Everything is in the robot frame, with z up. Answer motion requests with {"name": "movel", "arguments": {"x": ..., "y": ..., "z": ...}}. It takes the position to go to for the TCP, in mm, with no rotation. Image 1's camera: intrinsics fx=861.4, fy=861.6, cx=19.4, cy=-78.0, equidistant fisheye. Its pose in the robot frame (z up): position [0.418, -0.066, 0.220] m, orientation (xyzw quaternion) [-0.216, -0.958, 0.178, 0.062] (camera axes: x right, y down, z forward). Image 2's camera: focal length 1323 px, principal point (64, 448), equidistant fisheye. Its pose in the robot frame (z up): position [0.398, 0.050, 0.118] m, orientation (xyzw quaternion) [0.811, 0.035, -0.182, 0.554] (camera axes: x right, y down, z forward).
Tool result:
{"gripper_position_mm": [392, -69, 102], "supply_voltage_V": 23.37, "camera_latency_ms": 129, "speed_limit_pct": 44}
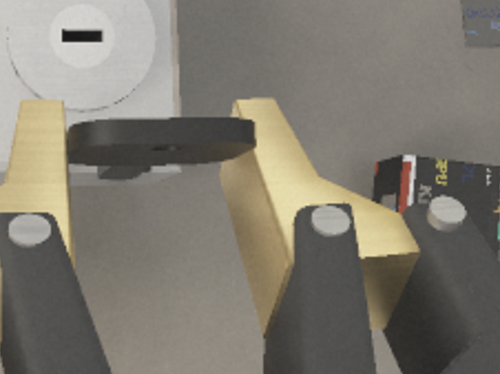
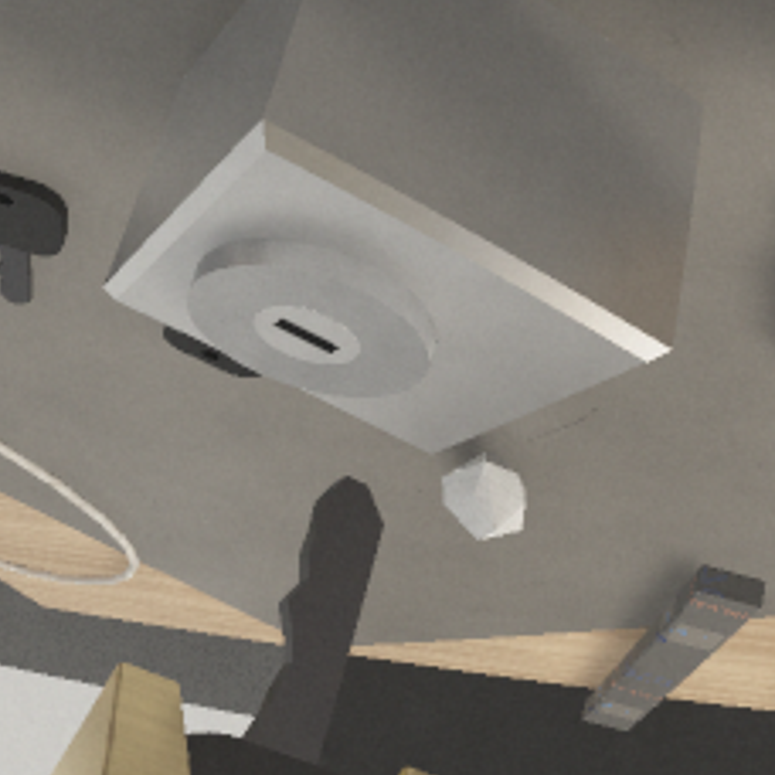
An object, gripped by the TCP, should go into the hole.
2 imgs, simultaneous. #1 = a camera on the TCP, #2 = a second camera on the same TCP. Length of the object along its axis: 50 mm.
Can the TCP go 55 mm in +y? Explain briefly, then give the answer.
Now at [392, -69, 102]
Move by [0, 55, 0]
x: 392 + 0 = 392
y: -69 + 55 = -14
z: 102 + 0 = 102
So: {"name": "movel", "arguments": {"x": 392, "y": -14, "z": 102}}
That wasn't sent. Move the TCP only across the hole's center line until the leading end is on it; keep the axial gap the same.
{"name": "movel", "arguments": {"x": 380, "y": -99, "z": 102}}
